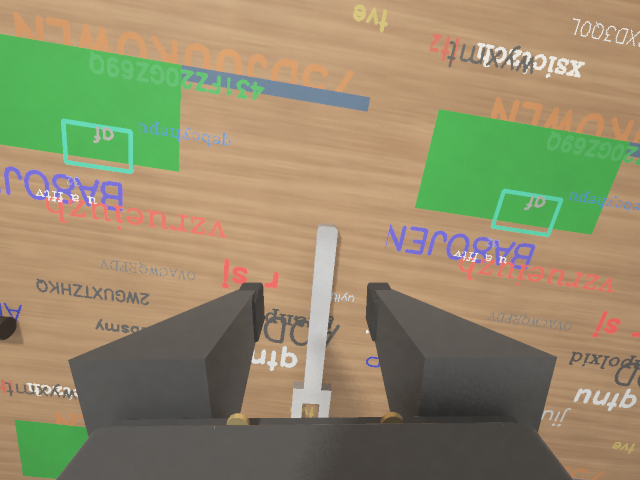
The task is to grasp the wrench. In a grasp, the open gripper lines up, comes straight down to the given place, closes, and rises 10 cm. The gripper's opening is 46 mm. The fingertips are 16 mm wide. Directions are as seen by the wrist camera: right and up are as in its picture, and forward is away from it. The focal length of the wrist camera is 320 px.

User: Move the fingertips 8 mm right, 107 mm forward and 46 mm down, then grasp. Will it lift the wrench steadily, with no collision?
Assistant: Yes

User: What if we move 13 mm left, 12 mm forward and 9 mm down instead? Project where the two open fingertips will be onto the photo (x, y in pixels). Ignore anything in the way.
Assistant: [242, 314] and [336, 314]

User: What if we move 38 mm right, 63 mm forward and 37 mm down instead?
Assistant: [339, 340] and [410, 340]
